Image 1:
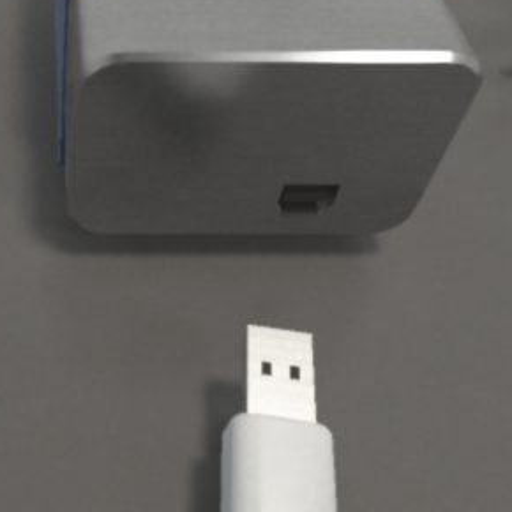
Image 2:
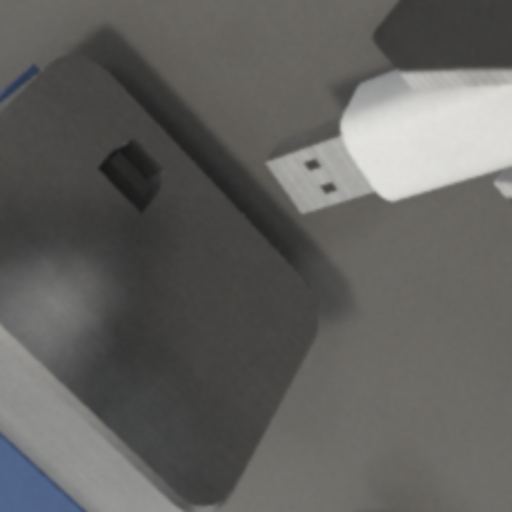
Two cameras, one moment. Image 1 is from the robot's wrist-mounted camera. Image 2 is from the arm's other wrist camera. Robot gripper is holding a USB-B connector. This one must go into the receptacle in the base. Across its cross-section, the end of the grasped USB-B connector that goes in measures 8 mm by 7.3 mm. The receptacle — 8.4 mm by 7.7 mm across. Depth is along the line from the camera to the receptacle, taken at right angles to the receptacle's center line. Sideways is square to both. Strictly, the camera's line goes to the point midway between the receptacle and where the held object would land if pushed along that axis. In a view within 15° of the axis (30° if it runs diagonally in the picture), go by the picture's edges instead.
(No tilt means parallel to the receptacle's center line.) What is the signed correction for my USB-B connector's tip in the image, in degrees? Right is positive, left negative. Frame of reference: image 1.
-10.9°
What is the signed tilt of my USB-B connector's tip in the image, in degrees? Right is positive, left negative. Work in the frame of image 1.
10.9°
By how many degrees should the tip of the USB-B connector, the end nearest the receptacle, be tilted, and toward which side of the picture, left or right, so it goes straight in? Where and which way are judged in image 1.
10.9° to the left
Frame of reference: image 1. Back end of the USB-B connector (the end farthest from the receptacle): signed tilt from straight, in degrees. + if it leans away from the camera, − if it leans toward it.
3.2°
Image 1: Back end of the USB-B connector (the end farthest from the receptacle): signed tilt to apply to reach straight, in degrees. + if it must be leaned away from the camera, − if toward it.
-3.2°
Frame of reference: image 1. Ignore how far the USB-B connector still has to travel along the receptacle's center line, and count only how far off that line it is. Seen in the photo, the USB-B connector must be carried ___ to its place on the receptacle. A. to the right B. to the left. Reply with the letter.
A
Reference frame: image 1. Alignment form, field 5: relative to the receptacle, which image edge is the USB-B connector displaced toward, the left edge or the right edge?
Left edge
